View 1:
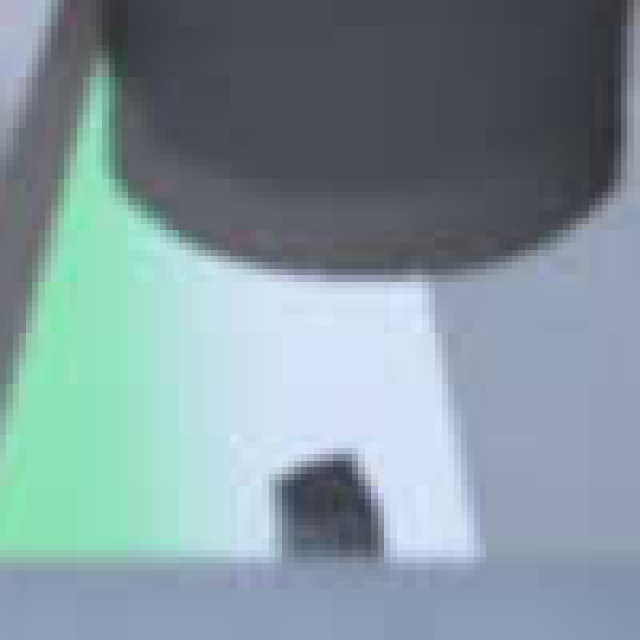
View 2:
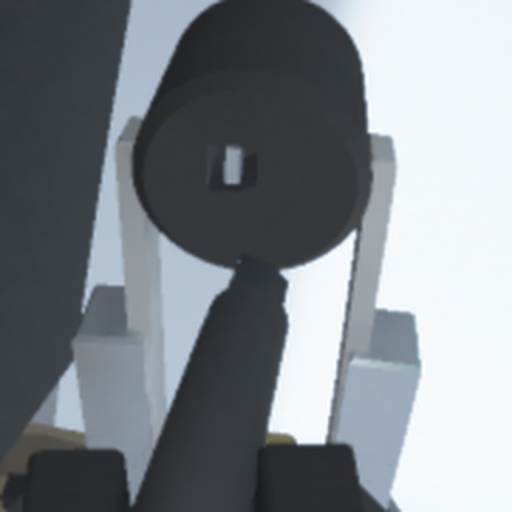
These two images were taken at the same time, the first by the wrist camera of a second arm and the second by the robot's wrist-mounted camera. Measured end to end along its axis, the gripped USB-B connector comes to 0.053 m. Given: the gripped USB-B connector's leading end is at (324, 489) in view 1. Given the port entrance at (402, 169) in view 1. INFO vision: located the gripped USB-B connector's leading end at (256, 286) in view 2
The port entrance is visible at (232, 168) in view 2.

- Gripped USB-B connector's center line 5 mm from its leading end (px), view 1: (327, 536)
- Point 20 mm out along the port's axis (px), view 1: (399, 399)
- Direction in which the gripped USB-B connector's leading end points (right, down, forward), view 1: [-0.05, -0.87, -0.50]
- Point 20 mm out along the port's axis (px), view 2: (217, 237)
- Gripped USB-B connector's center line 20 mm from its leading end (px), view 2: (234, 362)
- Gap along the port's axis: 26 mm
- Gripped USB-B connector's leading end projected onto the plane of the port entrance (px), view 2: (269, 189)
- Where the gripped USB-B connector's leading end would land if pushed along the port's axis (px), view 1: (324, 185)
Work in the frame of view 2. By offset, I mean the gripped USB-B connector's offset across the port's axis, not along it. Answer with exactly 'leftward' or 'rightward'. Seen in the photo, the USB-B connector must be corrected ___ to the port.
leftward
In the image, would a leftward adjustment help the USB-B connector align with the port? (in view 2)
Yes
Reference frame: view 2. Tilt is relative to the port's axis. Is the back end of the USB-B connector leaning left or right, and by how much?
Left, 4°
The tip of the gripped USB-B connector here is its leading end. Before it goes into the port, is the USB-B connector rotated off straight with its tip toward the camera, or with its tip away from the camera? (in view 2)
It's rotated with its tip away from the camera.
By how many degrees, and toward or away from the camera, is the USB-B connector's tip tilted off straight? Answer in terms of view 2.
11 degrees, away from the camera.
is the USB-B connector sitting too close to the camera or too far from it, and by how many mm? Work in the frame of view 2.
too far from the camera, 3 mm
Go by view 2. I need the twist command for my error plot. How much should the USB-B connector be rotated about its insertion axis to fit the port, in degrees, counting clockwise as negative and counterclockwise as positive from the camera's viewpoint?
18°
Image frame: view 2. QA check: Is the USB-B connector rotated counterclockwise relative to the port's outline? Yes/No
No
